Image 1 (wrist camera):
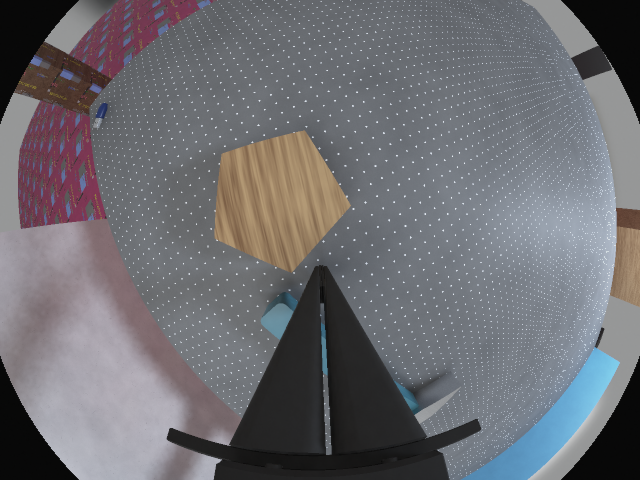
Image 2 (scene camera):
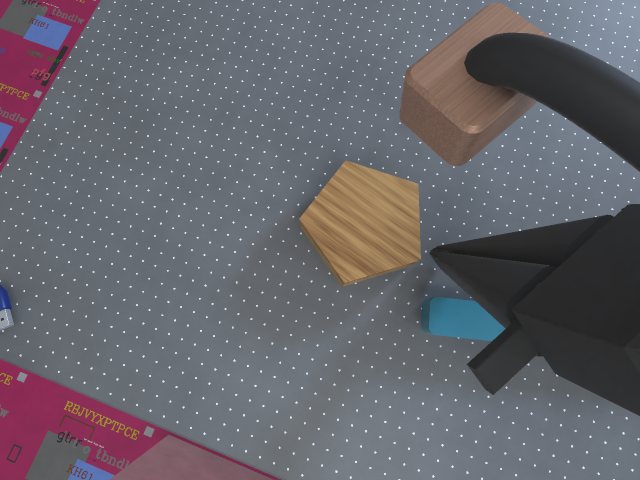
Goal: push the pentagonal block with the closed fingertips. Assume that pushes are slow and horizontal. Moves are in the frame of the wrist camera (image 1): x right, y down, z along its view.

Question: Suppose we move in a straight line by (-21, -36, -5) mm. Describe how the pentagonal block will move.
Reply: It slides along with almost no turn.

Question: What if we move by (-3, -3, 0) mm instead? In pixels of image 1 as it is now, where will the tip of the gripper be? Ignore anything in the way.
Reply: (315, 269)

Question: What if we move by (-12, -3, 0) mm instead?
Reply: (304, 268)

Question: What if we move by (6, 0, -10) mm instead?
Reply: (329, 275)

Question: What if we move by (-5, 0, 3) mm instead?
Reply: (313, 272)
